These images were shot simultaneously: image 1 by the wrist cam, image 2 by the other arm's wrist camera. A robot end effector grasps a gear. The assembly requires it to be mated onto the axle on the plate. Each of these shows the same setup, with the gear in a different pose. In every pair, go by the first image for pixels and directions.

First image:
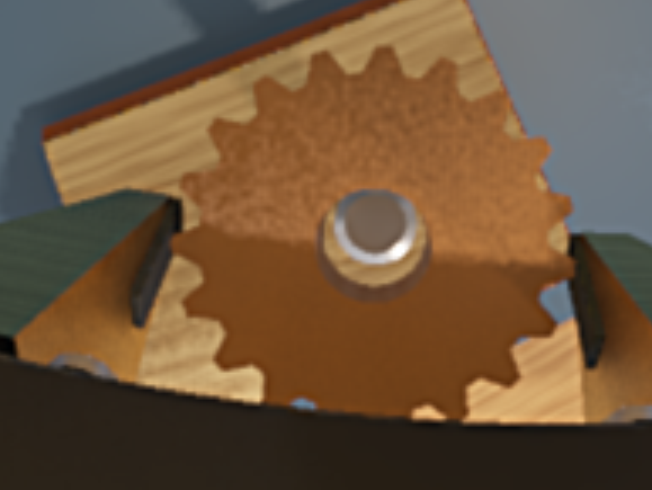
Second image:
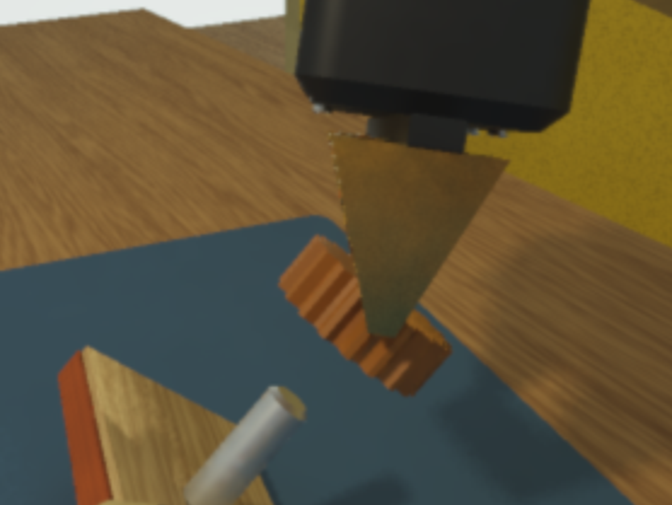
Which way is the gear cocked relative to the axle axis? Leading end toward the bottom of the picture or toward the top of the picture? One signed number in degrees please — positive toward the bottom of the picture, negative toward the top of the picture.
0
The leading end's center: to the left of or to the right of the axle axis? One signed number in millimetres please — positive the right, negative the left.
0.0
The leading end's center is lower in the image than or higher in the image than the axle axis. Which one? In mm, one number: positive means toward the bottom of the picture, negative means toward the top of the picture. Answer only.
0.0

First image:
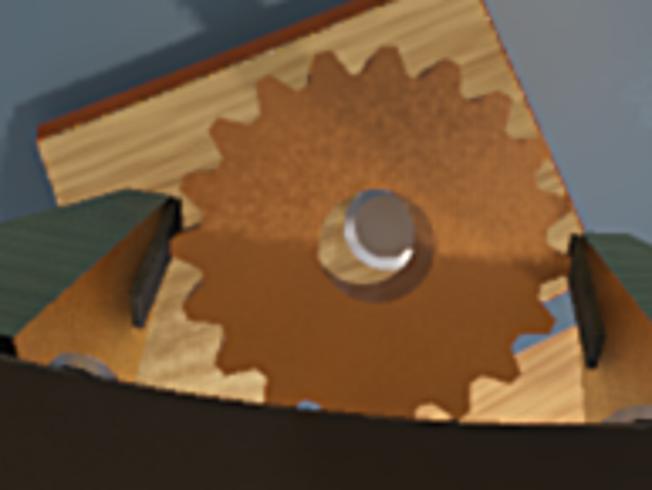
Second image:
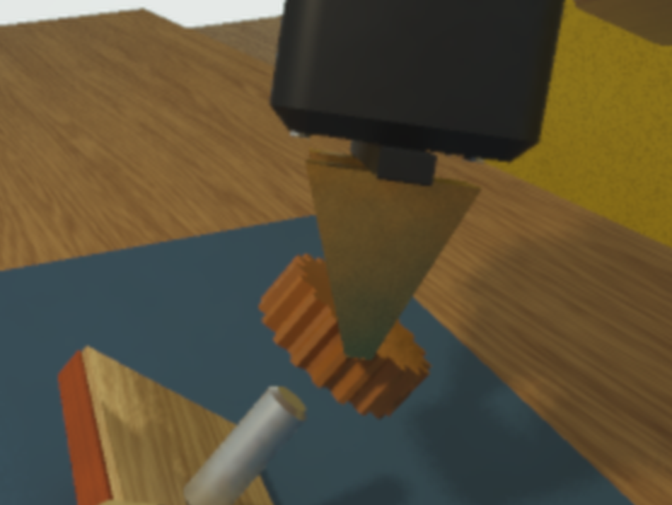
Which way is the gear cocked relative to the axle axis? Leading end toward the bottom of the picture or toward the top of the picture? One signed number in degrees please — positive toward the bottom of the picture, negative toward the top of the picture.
-1
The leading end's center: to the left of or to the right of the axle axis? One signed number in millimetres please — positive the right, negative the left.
-3.2
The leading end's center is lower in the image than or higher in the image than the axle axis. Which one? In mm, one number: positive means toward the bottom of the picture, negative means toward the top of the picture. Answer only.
-0.1

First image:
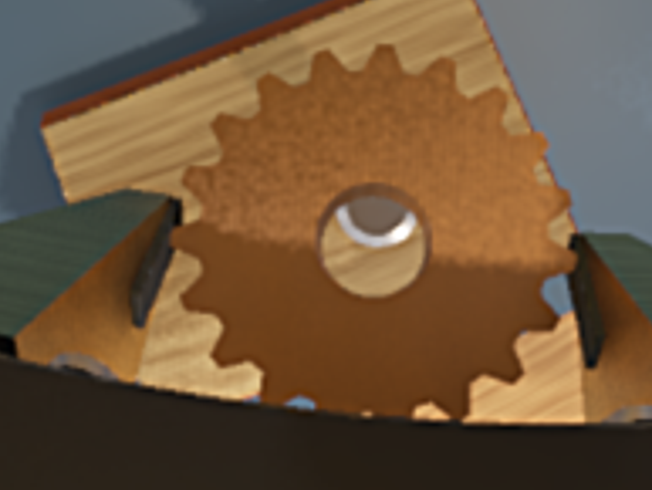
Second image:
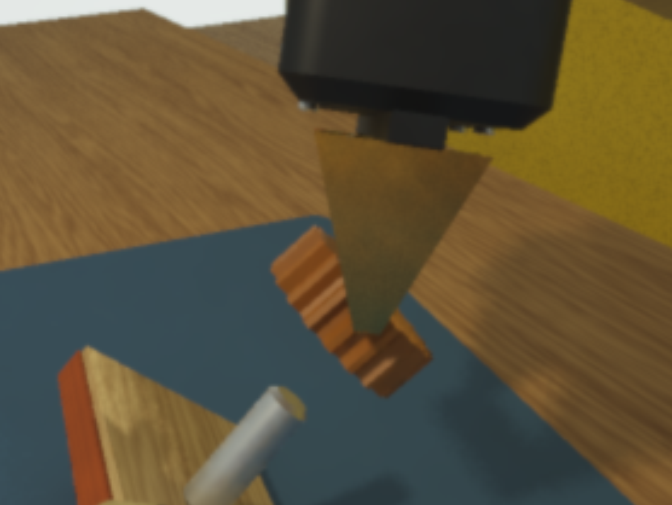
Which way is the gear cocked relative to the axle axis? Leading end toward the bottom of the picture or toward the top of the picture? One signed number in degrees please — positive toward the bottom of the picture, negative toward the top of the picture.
8
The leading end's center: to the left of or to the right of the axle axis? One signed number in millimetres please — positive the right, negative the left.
-0.4
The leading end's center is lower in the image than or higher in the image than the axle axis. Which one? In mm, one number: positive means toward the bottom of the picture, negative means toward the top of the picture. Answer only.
4.4
